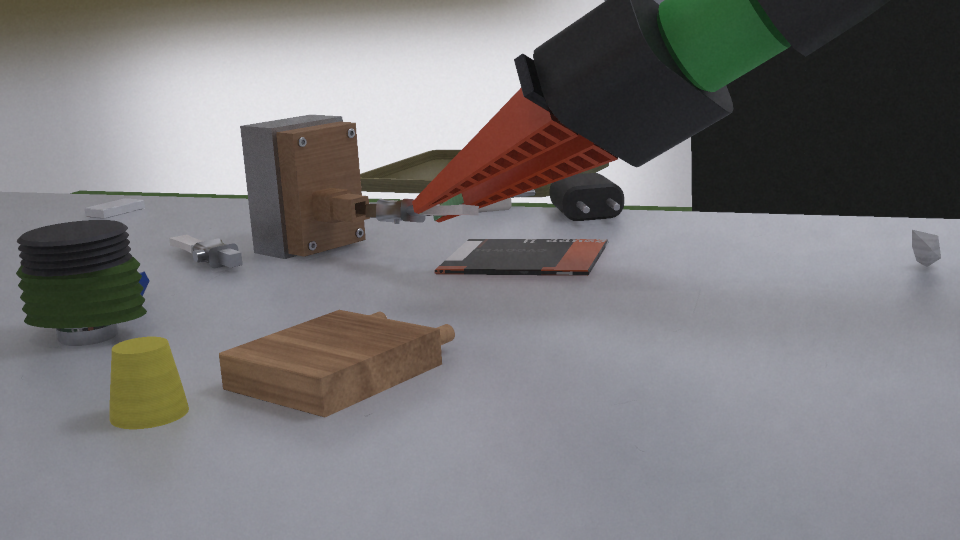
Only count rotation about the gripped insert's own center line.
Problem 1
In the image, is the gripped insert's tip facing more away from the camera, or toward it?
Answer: away
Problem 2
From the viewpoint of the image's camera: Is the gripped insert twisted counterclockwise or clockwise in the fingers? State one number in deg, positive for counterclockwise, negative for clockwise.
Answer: 13
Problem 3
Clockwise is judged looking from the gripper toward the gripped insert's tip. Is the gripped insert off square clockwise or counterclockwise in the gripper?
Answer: counterclockwise
